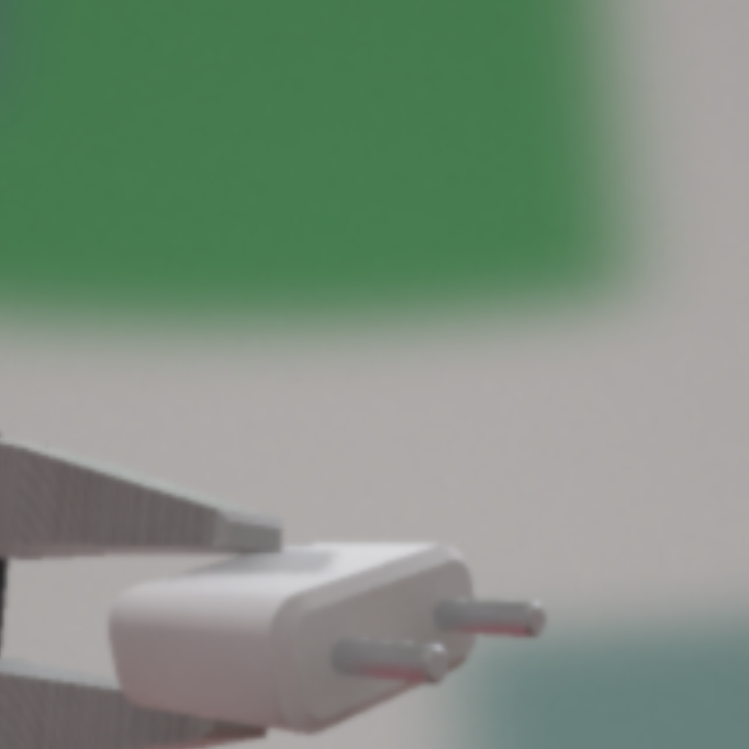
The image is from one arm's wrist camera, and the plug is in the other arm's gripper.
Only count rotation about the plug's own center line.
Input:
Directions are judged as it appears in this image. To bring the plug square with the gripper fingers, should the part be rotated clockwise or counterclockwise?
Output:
clockwise

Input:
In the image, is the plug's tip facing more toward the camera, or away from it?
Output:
toward

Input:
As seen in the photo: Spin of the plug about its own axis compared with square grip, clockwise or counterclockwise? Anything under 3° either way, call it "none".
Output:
counterclockwise

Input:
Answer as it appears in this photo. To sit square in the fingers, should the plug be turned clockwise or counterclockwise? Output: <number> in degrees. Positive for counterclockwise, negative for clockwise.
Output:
-18.5

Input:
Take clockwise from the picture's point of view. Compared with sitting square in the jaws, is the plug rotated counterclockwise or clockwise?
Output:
counterclockwise
